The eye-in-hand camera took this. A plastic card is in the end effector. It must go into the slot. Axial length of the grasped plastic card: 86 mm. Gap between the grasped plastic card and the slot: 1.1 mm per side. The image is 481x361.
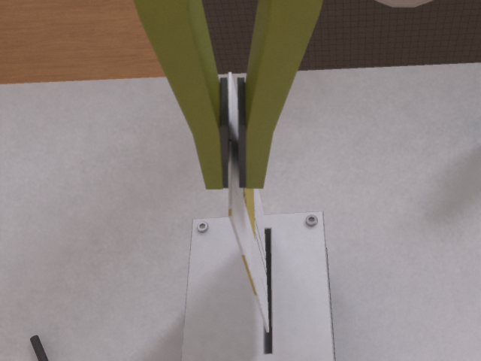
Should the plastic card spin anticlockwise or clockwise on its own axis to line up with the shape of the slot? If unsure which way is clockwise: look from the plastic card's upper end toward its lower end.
clockwise
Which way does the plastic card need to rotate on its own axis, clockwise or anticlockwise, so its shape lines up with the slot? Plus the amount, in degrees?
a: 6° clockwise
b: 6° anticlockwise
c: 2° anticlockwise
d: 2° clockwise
d
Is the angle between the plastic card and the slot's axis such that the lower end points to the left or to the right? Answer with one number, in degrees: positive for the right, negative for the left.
0
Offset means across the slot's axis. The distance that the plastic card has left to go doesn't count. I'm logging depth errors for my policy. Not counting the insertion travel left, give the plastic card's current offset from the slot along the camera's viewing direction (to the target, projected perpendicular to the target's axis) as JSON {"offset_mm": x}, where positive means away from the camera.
{"offset_mm": 4}
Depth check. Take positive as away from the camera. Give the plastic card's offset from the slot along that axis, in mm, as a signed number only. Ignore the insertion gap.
+4
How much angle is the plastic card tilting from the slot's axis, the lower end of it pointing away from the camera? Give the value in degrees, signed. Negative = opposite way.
0
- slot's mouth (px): (267, 286)
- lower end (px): (265, 268)
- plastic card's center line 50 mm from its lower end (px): (247, 203)
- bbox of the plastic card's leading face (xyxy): [261, 215, 268, 329]
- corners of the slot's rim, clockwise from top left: (263, 228), (270, 228), (272, 353), (263, 353)
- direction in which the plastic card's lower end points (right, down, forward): [0.16, 0.58, 0.80]
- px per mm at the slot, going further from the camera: 2.2
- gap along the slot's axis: 8 mm
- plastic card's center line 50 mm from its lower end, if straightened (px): (247, 203)
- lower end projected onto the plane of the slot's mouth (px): (267, 277)
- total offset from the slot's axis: 4 mm
